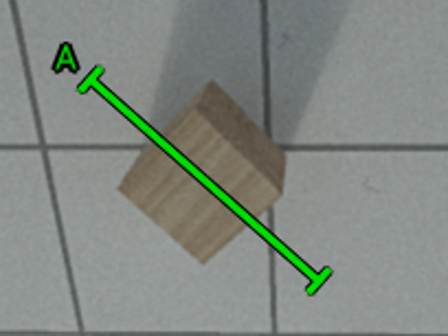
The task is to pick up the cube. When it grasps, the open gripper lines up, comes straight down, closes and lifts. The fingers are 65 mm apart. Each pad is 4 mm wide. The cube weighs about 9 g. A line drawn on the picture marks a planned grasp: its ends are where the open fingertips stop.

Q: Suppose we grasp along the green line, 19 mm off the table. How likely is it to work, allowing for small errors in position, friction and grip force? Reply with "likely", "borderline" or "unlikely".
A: likely
